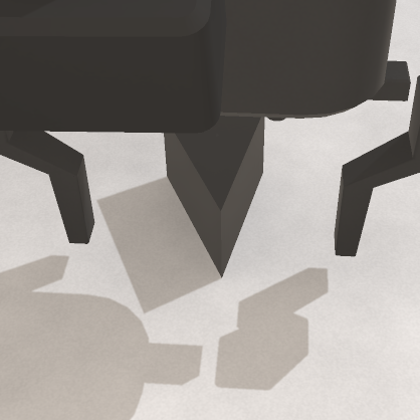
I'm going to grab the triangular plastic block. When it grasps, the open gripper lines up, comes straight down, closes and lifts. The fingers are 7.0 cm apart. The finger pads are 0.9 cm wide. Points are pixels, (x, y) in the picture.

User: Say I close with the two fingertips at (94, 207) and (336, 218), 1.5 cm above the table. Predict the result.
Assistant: It's held firmly, and lifts cleanly.
